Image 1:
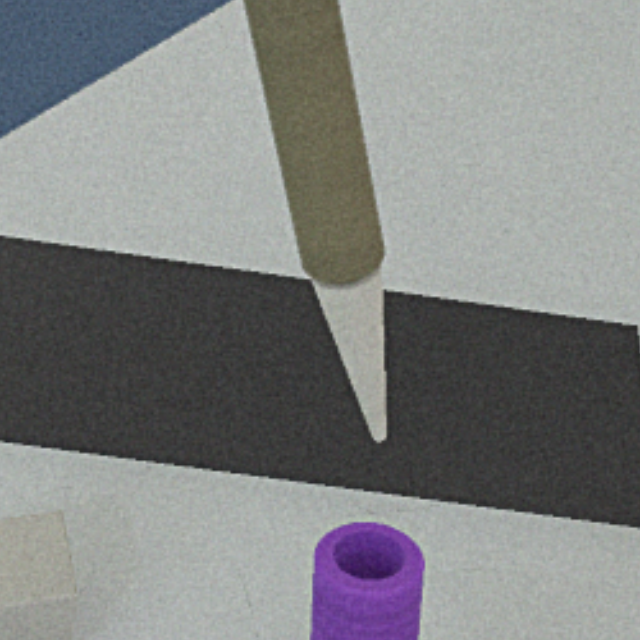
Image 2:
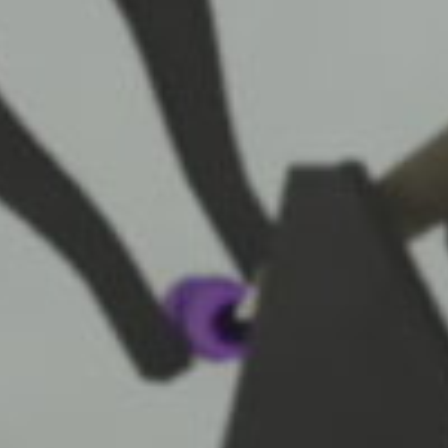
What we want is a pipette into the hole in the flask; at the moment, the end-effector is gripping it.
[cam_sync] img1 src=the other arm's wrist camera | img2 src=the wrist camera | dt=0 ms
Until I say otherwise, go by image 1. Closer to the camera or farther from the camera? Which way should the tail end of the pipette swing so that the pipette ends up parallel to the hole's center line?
Farther
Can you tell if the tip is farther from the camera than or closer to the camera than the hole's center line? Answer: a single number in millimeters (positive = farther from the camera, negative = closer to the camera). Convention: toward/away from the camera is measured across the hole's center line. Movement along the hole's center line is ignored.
-1.9
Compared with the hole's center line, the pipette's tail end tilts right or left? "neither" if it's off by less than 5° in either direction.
Left
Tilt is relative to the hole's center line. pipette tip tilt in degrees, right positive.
11
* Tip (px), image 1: [379, 436]
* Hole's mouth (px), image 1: [369, 555]
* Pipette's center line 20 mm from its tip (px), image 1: [338, 235]
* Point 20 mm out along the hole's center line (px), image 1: [381, 355]
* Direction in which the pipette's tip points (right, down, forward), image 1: [0.20, 0.84, 0.50]
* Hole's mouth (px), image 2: [234, 323]
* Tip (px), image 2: [240, 313]
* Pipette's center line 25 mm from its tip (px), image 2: [300, 273]
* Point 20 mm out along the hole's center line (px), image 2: [256, 329]
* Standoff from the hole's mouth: 13.6 mm
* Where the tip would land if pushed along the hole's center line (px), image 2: [227, 310]
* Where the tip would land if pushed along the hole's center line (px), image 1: [371, 570]
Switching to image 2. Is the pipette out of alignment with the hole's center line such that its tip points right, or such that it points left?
Left
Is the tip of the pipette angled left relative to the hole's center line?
Yes
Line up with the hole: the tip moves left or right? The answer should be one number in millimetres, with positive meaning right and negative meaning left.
1.0
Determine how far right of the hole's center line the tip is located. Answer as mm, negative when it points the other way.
-1.0
